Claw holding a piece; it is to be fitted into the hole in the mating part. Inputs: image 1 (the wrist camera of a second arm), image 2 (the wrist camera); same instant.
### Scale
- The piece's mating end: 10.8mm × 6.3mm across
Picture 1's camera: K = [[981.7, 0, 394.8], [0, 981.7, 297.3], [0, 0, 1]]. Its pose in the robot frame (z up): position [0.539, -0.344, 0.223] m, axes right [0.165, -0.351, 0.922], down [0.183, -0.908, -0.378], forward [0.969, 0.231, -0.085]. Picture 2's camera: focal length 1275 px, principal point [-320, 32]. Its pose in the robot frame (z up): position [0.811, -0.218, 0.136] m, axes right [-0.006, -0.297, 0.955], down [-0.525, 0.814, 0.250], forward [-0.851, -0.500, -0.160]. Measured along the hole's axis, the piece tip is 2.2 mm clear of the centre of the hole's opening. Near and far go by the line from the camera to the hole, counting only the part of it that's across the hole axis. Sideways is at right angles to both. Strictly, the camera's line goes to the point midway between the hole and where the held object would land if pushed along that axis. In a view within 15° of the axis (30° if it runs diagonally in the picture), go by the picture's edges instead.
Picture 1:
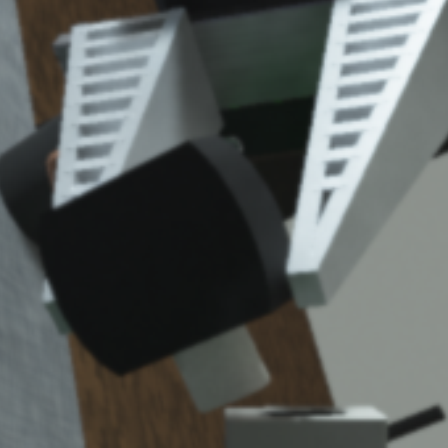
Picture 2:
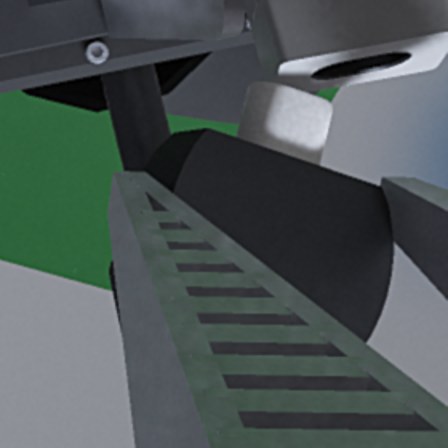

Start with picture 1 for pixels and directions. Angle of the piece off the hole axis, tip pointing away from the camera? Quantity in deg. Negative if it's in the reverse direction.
5

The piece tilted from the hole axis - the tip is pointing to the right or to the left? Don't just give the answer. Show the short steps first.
Tip at [235, 396]
30 mm back along its center line: [136, 191]
If it were straight, that would be at [238, 173]
The difference has a component of 99.7 px to the left
At about 7.7 px/mm, that's 99.7 / 7.7 = 12.9 mm
Its back end leans asin(12.9 / 30) = 25° that way, so its tip points to the right
=> Right

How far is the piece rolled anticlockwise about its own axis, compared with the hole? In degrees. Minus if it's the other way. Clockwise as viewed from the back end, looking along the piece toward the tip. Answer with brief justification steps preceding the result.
Across its tip, its midline runs from [204, 409] to [267, 384]
Matched to the hole, that would run from [200, 413] to [270, 380]
So it's rolled about 27° clockwise
=> -27

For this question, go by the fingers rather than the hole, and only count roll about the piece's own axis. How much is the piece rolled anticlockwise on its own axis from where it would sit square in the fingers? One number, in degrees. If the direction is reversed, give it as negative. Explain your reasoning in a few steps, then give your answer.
Across its tip, its midline runs from [204, 409] to [267, 384]
Square in the fingers, that would run from [202, 410] to [268, 383]
So it's rolled about 6° clockwise
=> -6

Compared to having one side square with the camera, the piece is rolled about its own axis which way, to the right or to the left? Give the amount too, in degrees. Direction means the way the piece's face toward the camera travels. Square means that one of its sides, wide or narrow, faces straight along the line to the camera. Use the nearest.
Left, 29°
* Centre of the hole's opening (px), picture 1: [303, 413]
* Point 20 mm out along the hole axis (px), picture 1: [305, 264]
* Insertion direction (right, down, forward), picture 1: [-0.01, 1.00, -0.02]
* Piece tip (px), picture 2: [290, 94]
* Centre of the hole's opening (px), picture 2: [360, 66]
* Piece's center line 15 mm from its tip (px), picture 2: [265, 205]
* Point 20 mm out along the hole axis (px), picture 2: [409, 217]
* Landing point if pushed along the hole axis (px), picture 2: [286, 78]
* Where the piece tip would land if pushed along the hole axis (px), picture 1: [235, 413]
